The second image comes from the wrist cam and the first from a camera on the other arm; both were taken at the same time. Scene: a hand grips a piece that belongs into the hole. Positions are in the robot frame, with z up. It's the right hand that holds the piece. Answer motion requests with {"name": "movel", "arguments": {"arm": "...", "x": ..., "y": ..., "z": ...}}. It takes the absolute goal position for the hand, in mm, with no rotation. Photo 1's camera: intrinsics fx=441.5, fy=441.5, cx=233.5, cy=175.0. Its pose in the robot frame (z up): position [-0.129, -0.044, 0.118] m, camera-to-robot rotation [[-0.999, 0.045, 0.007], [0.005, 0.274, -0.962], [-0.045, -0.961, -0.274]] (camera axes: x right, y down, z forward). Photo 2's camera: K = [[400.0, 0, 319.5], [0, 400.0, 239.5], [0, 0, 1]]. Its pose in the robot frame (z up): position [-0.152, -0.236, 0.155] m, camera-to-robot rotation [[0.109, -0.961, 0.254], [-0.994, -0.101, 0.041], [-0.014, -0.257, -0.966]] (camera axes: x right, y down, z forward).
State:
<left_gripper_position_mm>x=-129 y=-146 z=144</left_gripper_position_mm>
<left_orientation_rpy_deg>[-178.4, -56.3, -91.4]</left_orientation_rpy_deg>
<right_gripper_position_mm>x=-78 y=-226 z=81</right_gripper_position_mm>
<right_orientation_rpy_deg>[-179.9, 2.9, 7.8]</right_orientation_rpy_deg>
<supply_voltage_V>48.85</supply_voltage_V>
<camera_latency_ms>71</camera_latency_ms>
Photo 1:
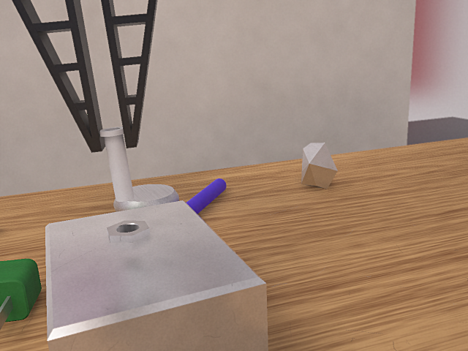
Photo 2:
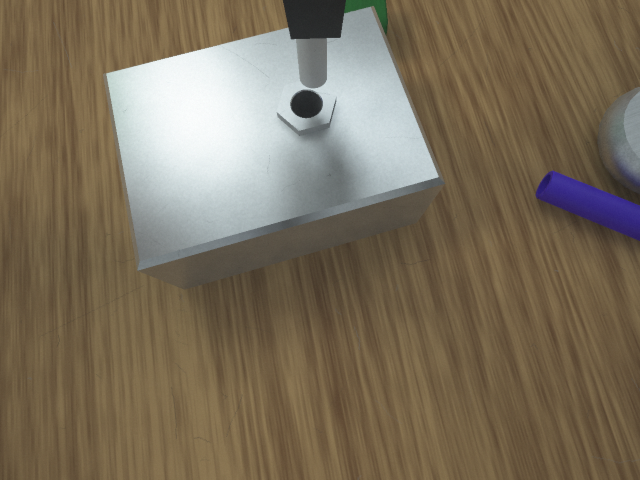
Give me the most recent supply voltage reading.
48.85 V
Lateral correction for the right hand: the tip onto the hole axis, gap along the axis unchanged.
{"name": "movel", "arguments": {"arm": "right", "x": -78, "y": -224, "z": 81}}
